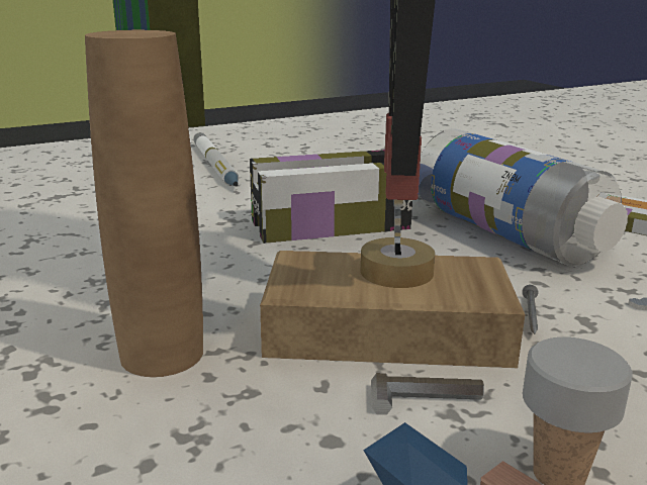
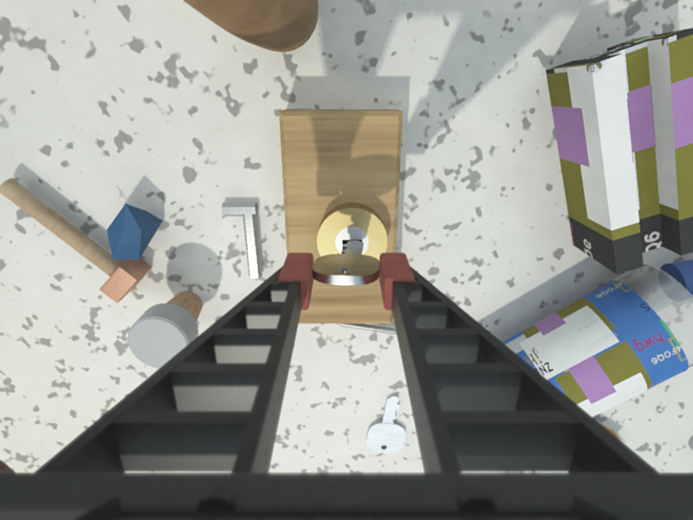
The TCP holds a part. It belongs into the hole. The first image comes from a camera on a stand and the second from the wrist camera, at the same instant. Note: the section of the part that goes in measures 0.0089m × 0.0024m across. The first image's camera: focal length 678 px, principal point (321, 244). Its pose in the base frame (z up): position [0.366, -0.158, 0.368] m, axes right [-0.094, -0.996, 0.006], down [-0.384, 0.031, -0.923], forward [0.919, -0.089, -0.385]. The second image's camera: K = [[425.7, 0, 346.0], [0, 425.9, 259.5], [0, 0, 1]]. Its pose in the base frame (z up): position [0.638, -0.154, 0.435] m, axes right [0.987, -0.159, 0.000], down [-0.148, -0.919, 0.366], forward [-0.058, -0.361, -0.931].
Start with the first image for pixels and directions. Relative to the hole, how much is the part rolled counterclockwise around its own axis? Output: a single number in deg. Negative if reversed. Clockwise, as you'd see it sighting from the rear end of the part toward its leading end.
0
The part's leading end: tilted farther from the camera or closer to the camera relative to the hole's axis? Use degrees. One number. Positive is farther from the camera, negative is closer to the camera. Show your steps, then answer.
If it were straight, the part would be seen about 67° from end-on
It's seen about 61° from end-on
Its rear end leans 67 - 61 = 6° closer to the camera, so its leading end points farther from the camera
Answer: +6
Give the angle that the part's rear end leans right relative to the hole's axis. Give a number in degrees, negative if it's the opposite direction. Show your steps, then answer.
Leading end at (397, 246)
20 mm back along its center line: (397, 204)
If it were straight, that would be at (399, 202)
The difference has a component of 1.9 px left
At about 2.41 px/mm, that's 1.9 / 2.41 = 0.8 mm
Its rear end leans asin(0.8 / 20) = 2° that way, so its leading end points right
Answer: -2
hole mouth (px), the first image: (397, 251)
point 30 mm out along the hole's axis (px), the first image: (401, 184)
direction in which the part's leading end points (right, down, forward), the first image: [0.05, 0.88, 0.47]
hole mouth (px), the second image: (352, 242)
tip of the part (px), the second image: (354, 242)
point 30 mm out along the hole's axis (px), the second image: (353, 267)
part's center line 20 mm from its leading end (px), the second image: (349, 257)
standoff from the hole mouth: 1.9 mm
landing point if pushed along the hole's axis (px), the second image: (354, 241)
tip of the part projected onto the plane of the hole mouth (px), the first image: (397, 250)
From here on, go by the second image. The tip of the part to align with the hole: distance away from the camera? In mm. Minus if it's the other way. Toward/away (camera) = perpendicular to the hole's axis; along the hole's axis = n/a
+0.3
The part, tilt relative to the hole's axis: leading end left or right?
right
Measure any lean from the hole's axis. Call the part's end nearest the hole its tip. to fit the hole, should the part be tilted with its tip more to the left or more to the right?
left
